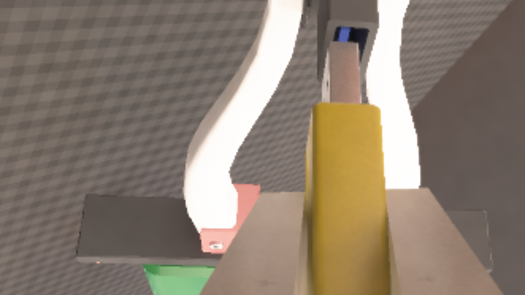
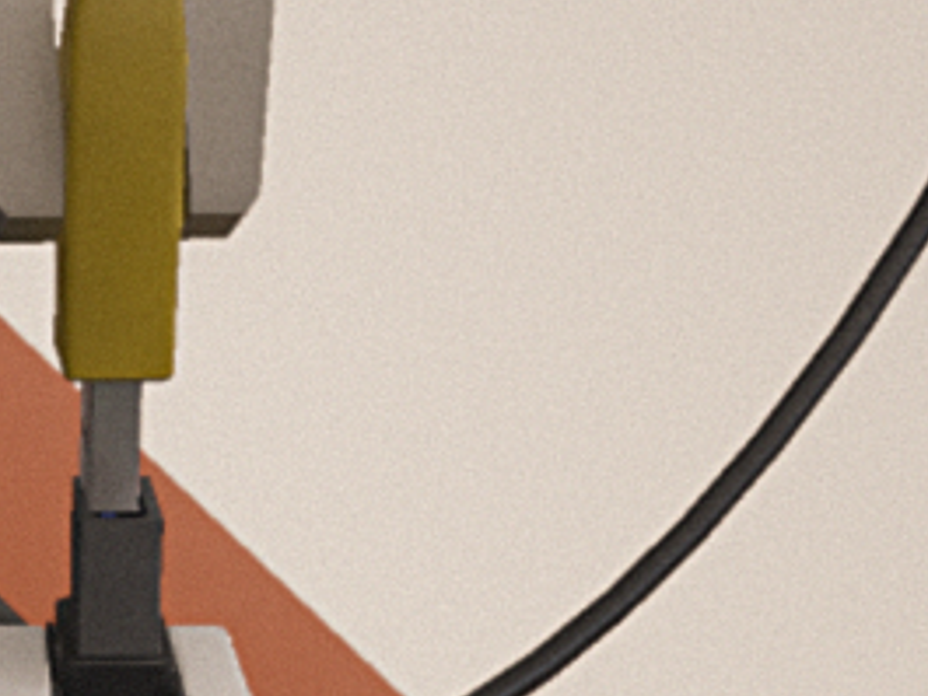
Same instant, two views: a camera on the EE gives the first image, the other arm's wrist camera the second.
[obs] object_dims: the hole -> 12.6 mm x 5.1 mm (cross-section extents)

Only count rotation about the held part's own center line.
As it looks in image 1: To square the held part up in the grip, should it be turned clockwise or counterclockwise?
Counterclockwise

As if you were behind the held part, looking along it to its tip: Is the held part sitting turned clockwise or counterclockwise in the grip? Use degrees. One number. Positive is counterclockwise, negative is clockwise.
-8

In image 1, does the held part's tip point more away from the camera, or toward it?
Away
